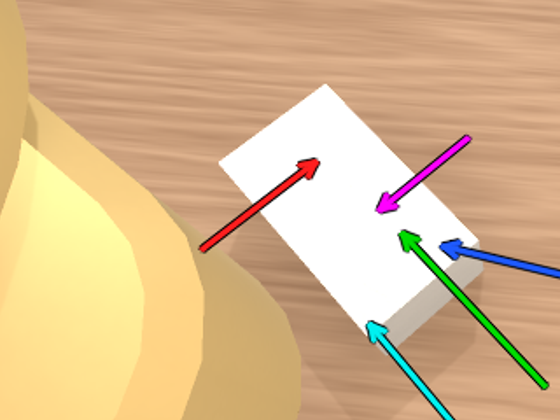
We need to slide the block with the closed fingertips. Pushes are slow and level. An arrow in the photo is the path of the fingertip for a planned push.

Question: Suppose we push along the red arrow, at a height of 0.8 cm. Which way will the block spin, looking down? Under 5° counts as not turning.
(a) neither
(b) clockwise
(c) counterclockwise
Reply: b
